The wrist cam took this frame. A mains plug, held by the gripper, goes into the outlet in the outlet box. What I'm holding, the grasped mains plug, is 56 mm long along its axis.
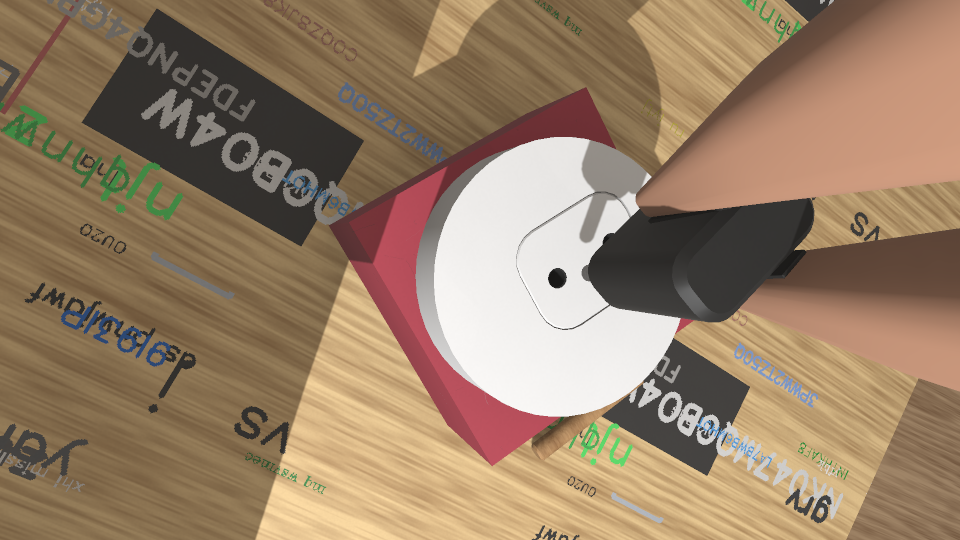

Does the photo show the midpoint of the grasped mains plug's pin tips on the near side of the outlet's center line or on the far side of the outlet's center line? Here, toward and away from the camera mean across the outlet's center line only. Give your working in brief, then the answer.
Tip at [613, 248], outlet at [584, 260]
Gap along the axis ≈ 10.3 mm
Pushed straight in, it lands at [594, 247]
Its miss has a component of 8.9 px to the far side
Scale that way ≈ 3.25 px/mm
Offset = 8.9 / 3.25 = 2.7 mm
So: far side

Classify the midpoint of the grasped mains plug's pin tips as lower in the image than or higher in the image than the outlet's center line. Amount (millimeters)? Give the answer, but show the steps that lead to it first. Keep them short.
Tip at [613, 248], outlet at [584, 260]
Gap along the axis ≈ 10.3 mm
Pushed straight in, it lands at [594, 247]
Its miss has a component of 13.0 px toward the top of the picture
Scale that way ≈ 3.64 px/mm
Offset = 13.0 / 3.64 = 3.6 mm
So: higher, 3.6 mm

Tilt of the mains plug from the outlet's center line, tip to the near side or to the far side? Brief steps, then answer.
Tip at [613, 248]
50 mm back along its center line: [730, 243]
If it were straight, that would be at [746, 251]
The difference has a component of 16.1 px to the near side
At about 4.3 px/mm, that's 16.1 / 4.3 = 3.7 mm
Its rear end leans asin(3.7 / 50) = 4° that way, so its tip points to the far side
So: far side

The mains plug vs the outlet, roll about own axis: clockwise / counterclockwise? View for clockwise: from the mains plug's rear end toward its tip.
counterclockwise

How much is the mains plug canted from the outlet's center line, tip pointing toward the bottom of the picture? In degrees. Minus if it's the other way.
2
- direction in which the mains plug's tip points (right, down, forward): [-0.26, -0.01, 0.97]
